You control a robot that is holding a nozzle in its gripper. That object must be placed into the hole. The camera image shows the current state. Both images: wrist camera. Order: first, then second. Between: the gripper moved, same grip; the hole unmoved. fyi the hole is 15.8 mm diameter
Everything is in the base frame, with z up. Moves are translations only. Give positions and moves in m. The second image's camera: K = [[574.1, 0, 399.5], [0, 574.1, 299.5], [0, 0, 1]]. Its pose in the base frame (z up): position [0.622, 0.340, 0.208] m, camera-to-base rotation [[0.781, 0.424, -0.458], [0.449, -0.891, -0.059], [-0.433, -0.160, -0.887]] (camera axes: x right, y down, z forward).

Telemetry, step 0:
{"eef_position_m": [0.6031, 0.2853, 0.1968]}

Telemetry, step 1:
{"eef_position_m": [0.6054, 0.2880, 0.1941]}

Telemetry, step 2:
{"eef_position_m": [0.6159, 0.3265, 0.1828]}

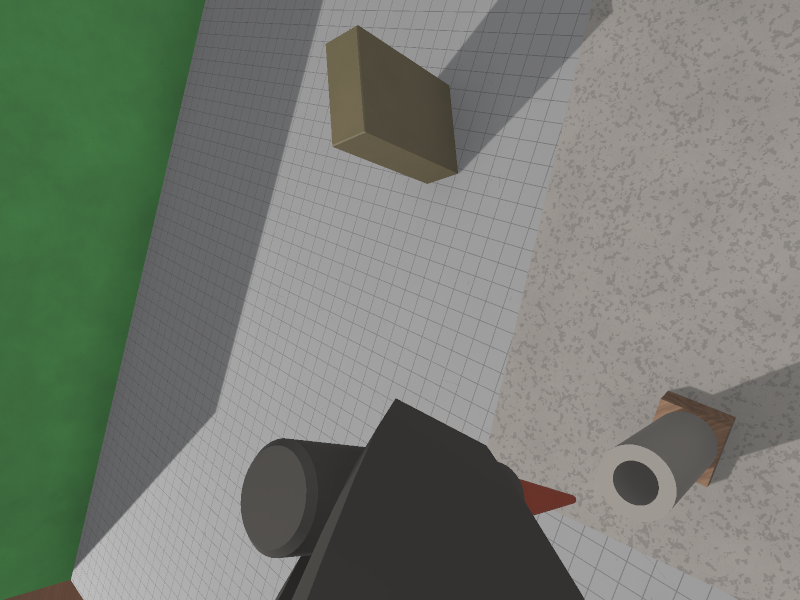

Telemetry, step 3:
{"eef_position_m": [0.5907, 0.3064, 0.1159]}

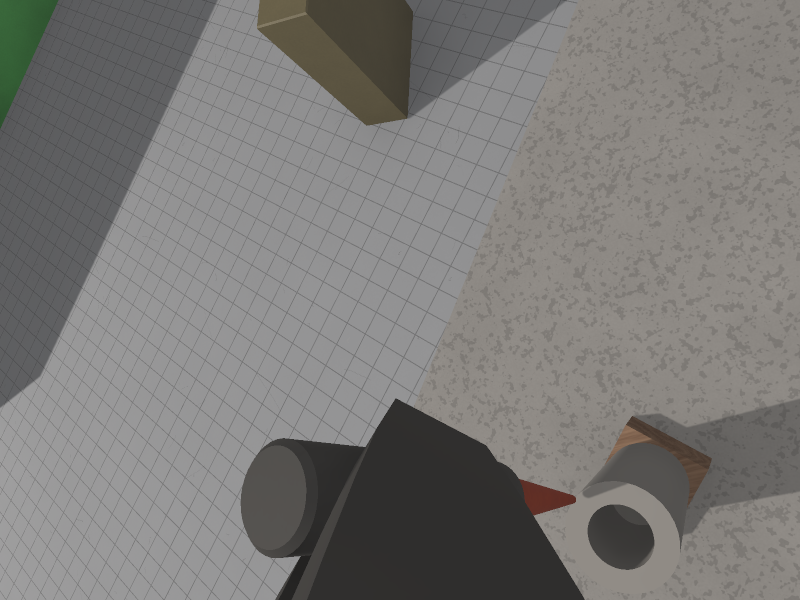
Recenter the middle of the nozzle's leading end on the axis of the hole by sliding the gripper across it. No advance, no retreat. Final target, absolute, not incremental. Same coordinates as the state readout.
[0.6043, 0.3039, 0.1157]
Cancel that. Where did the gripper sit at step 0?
[0.6031, 0.2853, 0.1968]
